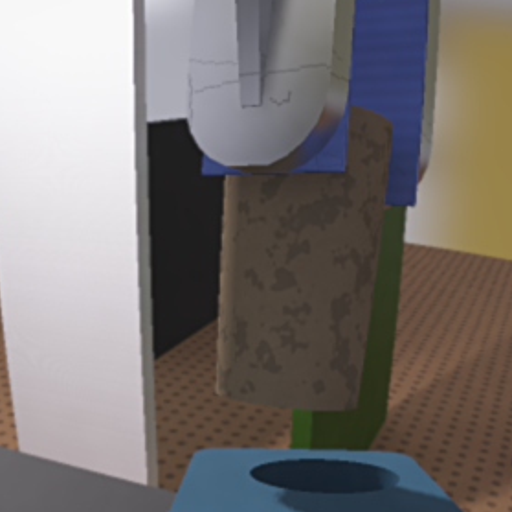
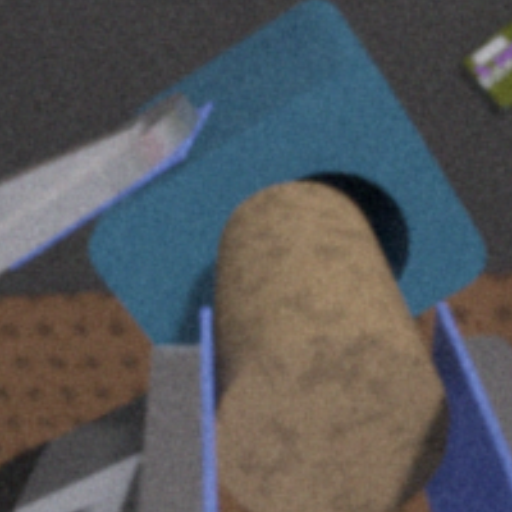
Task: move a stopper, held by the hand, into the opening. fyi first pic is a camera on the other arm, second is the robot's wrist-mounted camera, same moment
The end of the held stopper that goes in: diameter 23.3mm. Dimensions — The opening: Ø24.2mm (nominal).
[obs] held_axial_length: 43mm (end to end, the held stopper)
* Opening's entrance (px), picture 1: (325, 474)
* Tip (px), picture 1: (286, 398)
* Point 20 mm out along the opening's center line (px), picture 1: (329, 348)
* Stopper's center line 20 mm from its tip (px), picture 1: (298, 266)
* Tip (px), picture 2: (295, 255)
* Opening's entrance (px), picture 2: (331, 247)
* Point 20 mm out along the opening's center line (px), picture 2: (344, 304)
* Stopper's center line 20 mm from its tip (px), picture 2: (310, 327)
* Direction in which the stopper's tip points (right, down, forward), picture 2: [-0.01, -0.44, 0.90]
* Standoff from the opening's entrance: 12.4 mm
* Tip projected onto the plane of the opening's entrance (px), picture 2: (290, 223)
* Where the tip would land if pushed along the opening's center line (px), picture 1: (284, 477)
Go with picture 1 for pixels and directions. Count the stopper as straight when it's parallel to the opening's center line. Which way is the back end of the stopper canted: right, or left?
It's canted right.
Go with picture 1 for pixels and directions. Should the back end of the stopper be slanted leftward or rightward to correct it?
It should be slanted leftward.
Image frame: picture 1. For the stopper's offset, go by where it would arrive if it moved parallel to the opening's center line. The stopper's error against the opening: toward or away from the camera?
Toward
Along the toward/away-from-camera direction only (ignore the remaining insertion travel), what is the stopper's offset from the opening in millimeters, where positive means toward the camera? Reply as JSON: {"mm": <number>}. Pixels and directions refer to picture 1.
{"mm": 3.5}
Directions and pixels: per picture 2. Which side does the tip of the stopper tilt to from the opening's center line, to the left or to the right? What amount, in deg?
1.2° left
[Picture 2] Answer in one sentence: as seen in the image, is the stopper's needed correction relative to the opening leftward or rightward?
Its needed correction is rightward.
